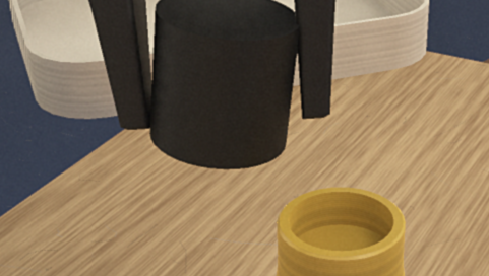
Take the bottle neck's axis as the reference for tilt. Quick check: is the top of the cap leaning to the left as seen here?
No.
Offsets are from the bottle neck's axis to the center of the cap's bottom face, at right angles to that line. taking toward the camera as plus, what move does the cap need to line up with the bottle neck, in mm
+32.5 mm
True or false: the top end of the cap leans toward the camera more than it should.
False
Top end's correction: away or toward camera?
toward
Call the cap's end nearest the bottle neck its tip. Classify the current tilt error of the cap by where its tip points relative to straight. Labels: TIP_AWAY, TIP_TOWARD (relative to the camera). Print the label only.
TIP_TOWARD
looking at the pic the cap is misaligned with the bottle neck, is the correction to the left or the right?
to the right
